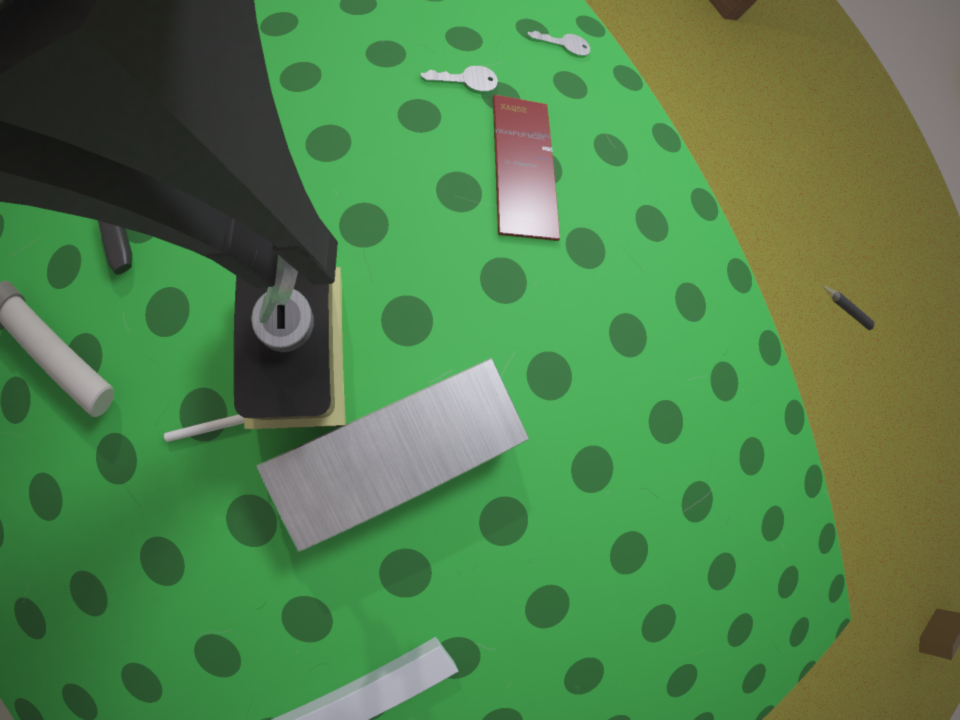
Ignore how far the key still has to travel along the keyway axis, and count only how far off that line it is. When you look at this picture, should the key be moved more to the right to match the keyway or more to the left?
right

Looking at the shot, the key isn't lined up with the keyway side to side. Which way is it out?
Left

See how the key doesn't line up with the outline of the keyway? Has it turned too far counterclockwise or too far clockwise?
clockwise

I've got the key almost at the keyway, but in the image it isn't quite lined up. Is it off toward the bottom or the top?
bottom

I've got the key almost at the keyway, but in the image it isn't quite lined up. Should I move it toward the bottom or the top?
top

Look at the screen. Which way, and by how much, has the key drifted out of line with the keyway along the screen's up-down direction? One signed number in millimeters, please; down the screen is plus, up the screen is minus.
+1.3 mm

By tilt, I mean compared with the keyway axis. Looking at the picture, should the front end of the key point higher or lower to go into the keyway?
higher

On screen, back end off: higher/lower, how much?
Higher, 10°

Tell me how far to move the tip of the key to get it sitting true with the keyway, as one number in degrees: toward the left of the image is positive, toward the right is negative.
-20°

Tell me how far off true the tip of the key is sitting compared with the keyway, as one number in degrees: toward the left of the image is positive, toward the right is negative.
20°
